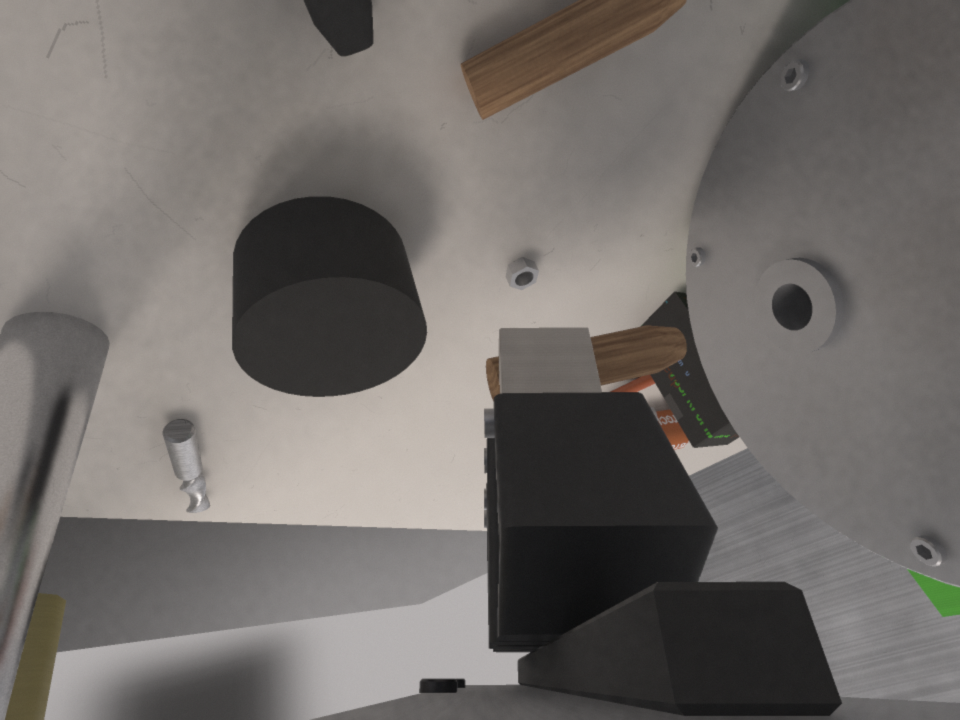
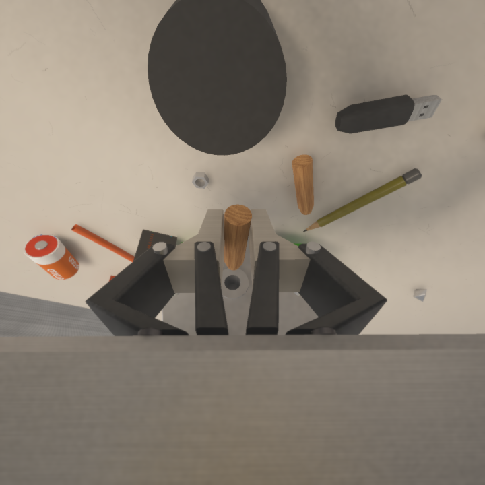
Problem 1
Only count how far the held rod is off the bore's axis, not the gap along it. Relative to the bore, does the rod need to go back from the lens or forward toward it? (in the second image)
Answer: Back from the lens, 2.8 mm.

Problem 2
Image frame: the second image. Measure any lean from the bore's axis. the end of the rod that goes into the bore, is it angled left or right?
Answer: left

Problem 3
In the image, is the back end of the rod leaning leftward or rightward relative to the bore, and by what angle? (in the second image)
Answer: Rightward, 2°

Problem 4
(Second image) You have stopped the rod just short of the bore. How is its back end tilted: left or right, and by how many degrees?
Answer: Right, 2°
